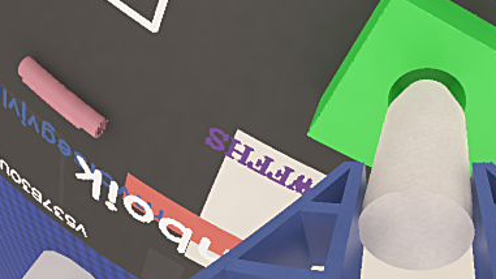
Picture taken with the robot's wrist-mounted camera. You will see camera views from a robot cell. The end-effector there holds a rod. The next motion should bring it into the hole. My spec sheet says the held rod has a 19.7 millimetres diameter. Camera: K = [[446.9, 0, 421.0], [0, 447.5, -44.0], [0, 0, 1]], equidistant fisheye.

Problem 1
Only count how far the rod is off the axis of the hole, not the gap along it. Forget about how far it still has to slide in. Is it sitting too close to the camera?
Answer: Yes
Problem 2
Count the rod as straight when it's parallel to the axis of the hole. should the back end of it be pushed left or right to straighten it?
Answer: right
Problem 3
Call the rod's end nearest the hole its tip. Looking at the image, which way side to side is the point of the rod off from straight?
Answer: Right
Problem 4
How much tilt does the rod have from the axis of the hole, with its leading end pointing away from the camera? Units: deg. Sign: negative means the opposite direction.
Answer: 5
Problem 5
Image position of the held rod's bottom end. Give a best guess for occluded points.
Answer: (427, 102)
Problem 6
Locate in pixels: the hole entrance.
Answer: (427, 102)
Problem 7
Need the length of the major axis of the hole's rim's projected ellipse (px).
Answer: 79 px
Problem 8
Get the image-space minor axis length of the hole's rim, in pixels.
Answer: 65 px
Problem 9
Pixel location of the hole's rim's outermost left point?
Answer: (387, 102)
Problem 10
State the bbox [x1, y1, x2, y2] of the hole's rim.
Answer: [387, 68, 466, 133]
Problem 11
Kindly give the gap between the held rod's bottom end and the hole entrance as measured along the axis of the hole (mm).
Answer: 10.8 mm
